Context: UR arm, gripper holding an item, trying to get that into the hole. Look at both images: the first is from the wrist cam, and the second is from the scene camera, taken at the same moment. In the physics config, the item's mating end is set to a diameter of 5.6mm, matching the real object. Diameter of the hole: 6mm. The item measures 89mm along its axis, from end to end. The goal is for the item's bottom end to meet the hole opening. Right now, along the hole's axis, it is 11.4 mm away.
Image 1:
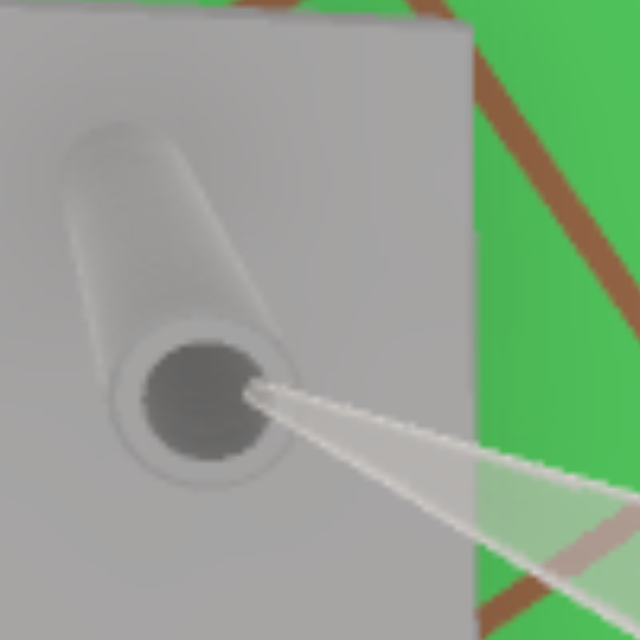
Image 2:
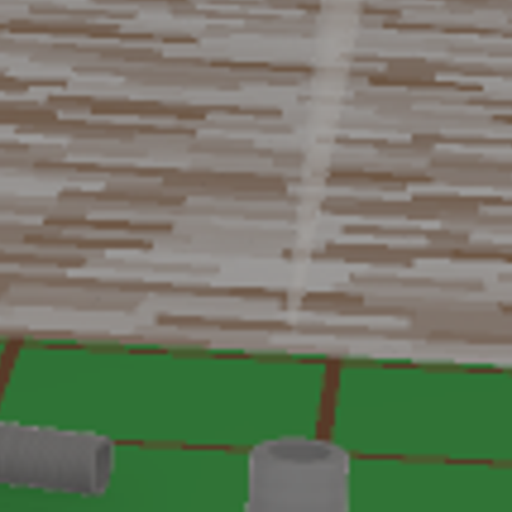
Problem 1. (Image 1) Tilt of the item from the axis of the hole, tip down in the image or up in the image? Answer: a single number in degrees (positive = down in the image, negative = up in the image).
1.5
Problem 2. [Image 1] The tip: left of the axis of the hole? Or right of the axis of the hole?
Right
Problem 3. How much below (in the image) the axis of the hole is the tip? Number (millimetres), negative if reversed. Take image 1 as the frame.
-3
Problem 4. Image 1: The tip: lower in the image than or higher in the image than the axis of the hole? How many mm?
Higher, 3 mm
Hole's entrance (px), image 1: (208, 401)
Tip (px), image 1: (255, 392)
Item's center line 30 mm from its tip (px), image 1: (528, 513)
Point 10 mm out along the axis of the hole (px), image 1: (224, 446)
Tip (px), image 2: (290, 325)
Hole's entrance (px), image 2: (299, 451)
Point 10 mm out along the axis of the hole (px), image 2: (305, 348)
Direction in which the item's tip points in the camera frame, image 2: [-0.16, 0.99, 0.00]
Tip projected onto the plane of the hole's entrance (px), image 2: (284, 442)
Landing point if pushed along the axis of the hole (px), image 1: (234, 345)
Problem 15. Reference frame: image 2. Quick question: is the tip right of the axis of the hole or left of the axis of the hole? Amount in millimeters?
Left, 2 mm
